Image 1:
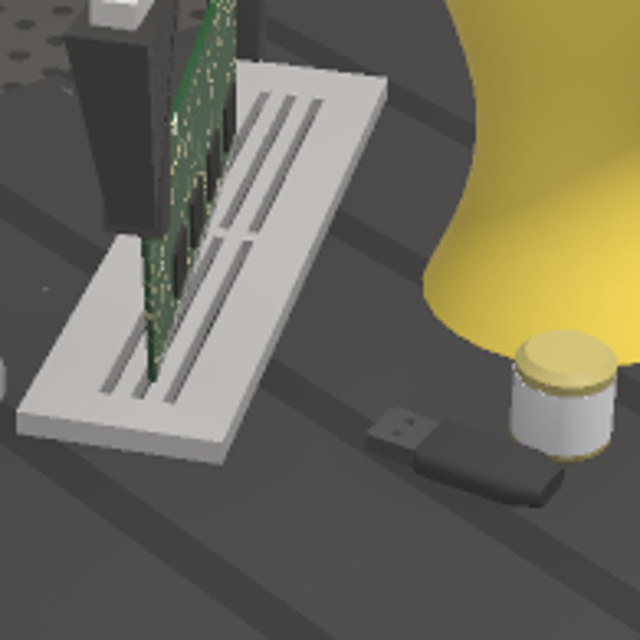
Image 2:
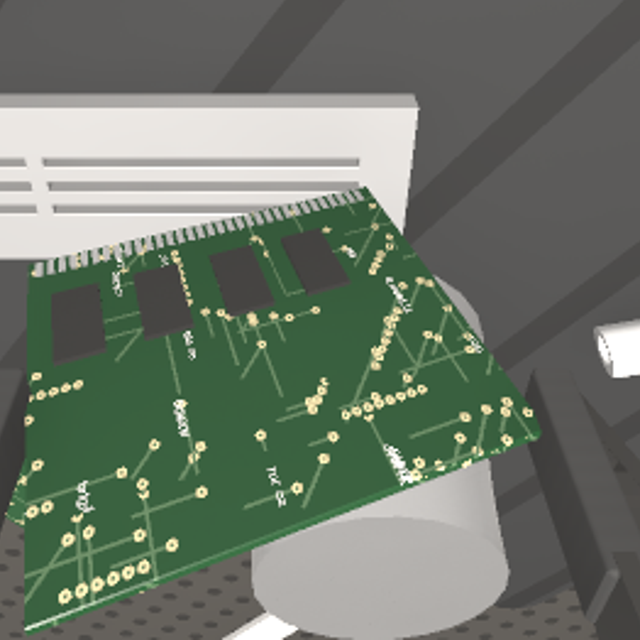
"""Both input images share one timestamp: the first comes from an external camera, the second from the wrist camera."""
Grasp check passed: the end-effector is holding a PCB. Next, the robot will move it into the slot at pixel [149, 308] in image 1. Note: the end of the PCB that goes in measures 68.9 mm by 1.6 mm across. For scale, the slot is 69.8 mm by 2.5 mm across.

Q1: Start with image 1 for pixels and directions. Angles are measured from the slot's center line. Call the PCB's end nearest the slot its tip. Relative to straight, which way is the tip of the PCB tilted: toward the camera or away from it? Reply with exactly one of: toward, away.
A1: away
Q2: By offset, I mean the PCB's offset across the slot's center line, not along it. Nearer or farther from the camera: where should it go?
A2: farther
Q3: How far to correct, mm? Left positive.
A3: 9.6 mm
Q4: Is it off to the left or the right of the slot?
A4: right
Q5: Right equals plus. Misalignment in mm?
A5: 9.6 mm
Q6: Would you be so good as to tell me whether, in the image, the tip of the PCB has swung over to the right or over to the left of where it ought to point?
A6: It has swung 2° over to the right.
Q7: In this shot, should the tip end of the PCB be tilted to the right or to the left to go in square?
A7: It should be tilted to the left.
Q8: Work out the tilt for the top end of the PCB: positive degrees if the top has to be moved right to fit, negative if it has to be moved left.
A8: +2°
